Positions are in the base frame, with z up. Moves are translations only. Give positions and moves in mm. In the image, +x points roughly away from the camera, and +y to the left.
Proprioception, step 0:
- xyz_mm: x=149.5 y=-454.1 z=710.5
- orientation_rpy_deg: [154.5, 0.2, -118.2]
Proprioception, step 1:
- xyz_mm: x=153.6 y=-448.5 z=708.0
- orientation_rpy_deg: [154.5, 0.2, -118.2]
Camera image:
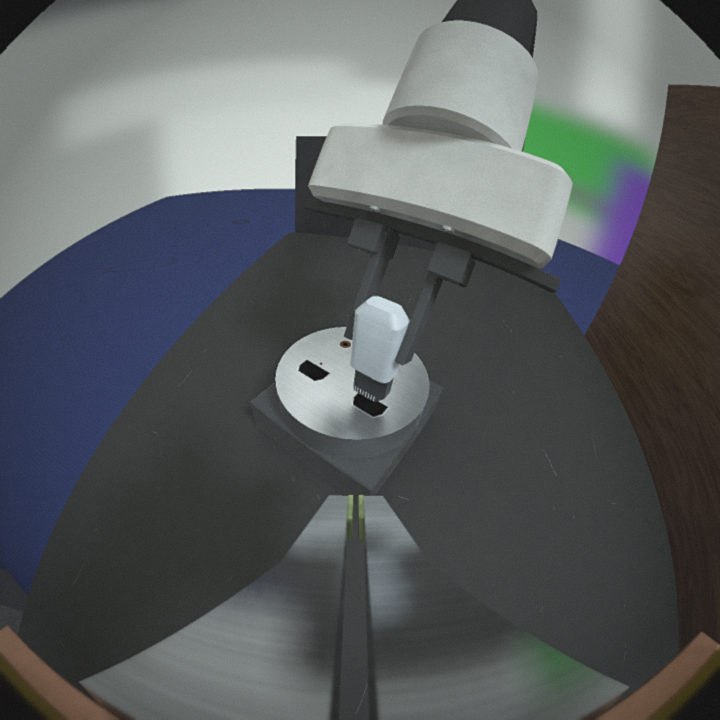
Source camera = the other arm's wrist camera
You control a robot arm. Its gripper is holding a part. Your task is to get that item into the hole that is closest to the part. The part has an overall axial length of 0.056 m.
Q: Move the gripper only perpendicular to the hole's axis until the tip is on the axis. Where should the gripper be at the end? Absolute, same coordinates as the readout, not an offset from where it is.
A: x=152.8 y=-449.3 z=708.0

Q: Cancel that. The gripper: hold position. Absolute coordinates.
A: x=153.6 y=-448.5 z=708.0

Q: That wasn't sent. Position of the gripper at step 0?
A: x=149.5 y=-454.1 z=710.5
